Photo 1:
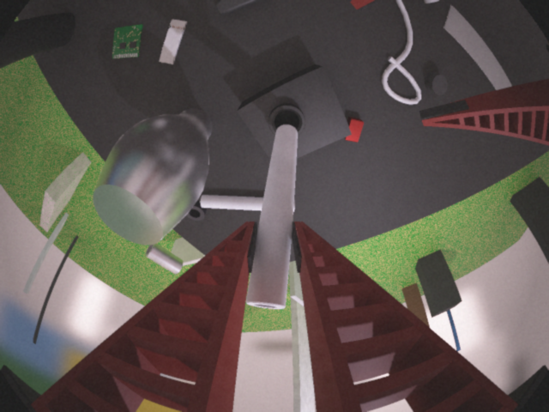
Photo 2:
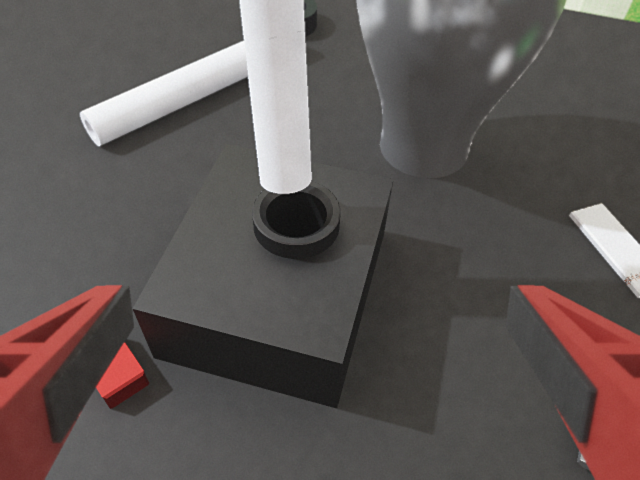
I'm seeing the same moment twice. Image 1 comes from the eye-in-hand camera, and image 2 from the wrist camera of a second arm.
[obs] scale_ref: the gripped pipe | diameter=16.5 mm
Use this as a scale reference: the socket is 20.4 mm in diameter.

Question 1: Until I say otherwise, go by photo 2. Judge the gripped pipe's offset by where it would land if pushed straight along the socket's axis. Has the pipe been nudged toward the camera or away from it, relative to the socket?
Away from it

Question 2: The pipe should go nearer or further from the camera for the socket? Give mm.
Nearer, 4 mm.

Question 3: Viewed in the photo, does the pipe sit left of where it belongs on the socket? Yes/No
Yes

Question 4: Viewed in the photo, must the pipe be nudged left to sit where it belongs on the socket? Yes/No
No

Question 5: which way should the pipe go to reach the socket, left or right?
right

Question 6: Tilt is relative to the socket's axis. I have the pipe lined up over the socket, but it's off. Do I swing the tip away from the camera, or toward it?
Away from the camera.

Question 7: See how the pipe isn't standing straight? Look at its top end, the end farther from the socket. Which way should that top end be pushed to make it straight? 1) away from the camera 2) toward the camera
2

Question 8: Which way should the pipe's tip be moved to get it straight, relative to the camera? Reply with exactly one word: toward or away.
away

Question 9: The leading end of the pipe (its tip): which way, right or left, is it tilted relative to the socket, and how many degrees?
Right, 2.5°
